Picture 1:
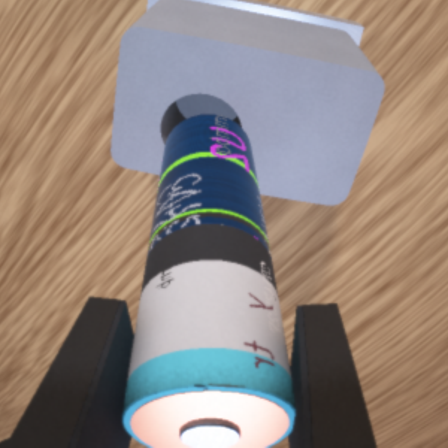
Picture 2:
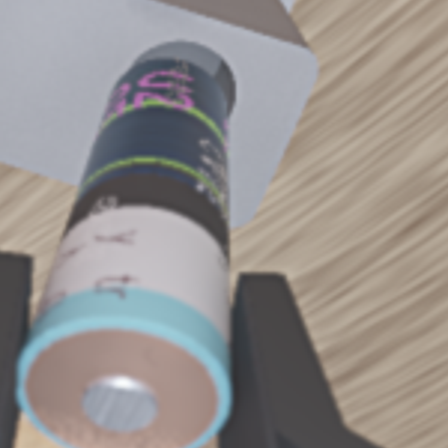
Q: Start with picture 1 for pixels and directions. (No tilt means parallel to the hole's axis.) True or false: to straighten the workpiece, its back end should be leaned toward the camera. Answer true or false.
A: false
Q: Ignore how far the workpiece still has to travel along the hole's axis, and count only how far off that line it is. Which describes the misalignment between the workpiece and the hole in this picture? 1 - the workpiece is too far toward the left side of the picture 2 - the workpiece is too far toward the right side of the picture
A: 2
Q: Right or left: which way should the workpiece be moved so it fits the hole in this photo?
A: left
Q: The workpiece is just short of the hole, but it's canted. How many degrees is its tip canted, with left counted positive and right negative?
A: +5°
